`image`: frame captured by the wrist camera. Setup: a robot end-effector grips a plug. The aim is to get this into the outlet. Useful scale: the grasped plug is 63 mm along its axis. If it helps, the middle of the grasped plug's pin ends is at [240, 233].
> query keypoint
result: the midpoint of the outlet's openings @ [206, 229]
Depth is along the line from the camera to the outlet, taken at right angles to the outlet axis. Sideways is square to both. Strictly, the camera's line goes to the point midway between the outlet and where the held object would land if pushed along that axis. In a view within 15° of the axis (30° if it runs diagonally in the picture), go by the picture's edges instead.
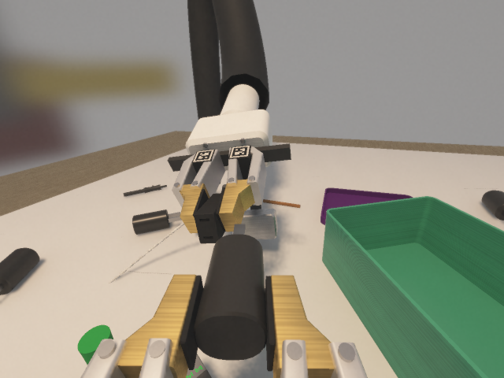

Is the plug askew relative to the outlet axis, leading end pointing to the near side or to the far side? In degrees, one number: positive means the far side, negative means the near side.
-1
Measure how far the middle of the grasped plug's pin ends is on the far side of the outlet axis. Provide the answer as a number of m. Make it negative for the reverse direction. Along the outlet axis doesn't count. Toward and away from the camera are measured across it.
-0.0131
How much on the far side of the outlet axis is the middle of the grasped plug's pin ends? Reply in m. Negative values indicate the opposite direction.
-0.0131
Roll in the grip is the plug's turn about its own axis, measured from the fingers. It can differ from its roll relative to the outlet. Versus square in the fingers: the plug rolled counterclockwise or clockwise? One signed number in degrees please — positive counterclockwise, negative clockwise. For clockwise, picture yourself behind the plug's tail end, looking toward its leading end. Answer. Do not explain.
0
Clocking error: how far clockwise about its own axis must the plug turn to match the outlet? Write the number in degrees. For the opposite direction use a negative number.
-8
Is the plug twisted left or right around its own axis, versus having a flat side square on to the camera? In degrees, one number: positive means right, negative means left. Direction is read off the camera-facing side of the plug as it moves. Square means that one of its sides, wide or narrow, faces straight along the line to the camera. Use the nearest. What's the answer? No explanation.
-6
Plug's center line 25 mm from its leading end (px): [237, 263]
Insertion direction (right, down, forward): [0.16, -0.31, 0.94]
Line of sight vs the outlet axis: 35 deg
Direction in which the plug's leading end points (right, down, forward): [0.02, -0.40, 0.91]
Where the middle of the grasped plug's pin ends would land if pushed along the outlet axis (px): [242, 228]
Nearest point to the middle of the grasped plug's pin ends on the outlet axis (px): [203, 234]
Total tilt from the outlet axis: 10 deg
